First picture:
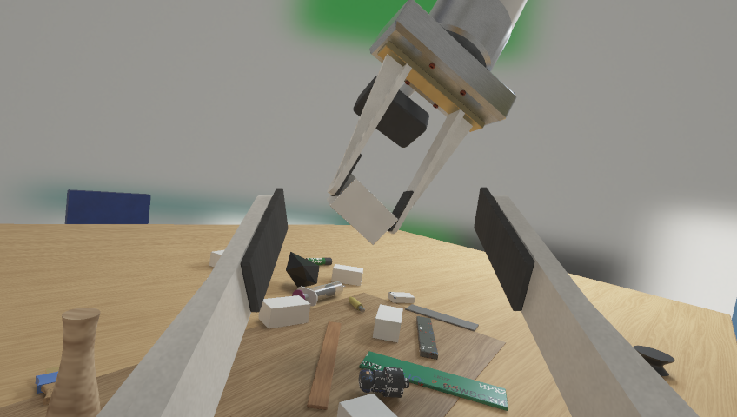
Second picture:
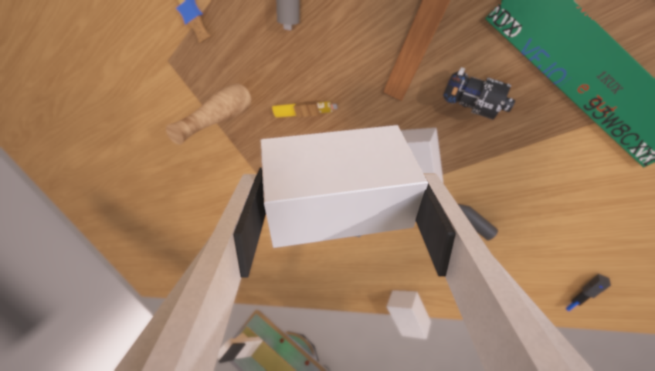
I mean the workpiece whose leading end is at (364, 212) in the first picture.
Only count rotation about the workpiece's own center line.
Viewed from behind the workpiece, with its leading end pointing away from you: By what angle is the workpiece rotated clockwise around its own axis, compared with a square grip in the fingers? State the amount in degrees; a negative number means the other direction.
-10

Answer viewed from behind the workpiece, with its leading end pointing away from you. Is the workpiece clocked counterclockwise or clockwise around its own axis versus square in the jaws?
Counterclockwise

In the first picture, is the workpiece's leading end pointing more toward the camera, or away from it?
Toward

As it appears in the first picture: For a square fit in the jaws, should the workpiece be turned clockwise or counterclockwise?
Counterclockwise
